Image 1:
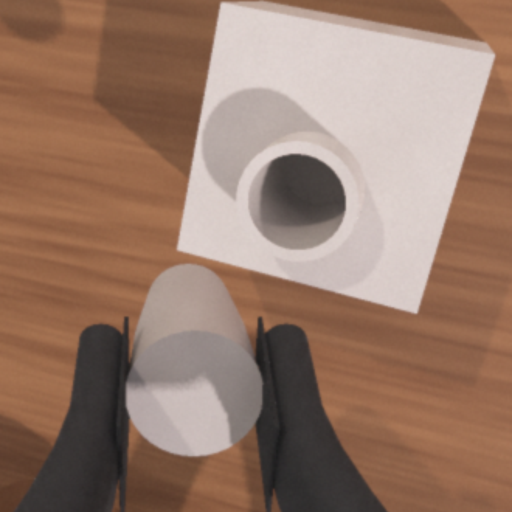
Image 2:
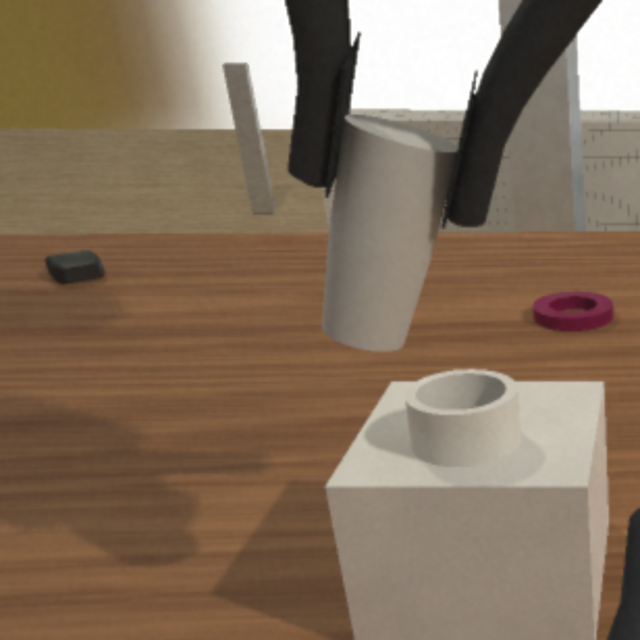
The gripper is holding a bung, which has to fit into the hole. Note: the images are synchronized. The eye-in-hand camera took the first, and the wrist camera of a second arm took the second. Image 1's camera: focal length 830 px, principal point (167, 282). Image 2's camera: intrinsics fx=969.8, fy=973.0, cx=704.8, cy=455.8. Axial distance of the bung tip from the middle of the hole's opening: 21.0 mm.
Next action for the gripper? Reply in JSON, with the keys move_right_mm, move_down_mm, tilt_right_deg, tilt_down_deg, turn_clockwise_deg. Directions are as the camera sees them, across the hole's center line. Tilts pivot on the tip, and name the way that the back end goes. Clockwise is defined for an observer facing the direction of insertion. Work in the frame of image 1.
{"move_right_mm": 17.0, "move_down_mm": -16.5, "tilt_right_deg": -18, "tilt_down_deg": 1, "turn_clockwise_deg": 0}
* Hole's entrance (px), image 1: (296, 202)
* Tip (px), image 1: (188, 302)
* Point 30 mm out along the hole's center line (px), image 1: (267, 241)
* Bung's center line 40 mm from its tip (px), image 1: (194, 392)
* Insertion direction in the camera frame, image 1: [0.31, -0.31, 0.90]
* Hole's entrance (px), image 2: (461, 391)
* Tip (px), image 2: (363, 334)
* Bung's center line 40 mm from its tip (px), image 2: (402, 137)
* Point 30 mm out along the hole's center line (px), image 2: (447, 263)
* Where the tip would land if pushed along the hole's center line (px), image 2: (378, 427)
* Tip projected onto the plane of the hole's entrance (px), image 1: (215, 270)
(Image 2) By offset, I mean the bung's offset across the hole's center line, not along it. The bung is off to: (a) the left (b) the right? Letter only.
a
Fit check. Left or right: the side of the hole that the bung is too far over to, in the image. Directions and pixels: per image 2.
Left
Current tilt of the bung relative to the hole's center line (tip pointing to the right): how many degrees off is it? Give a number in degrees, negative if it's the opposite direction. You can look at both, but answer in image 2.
-17.8
